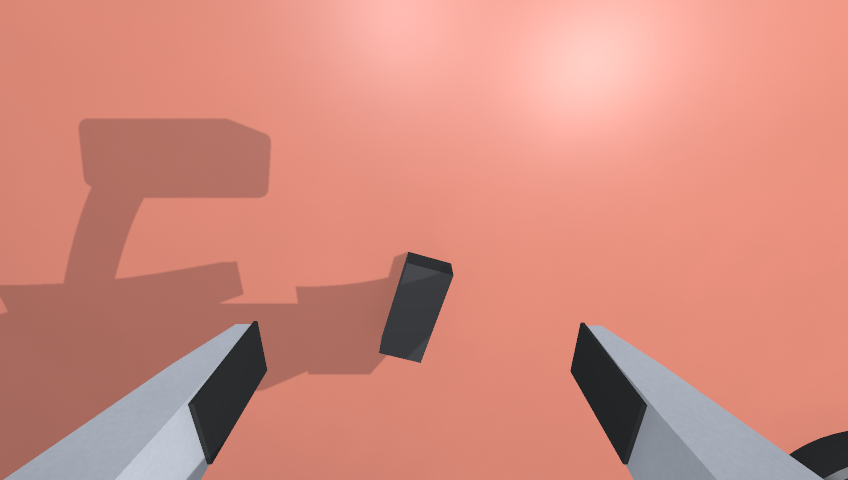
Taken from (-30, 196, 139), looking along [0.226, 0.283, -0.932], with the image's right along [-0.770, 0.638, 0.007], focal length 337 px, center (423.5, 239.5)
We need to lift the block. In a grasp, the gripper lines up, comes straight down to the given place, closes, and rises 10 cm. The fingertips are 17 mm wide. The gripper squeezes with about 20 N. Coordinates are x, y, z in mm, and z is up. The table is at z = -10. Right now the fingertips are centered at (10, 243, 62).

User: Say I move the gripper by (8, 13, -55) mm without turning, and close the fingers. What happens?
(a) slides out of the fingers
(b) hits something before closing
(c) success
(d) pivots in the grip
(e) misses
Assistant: e
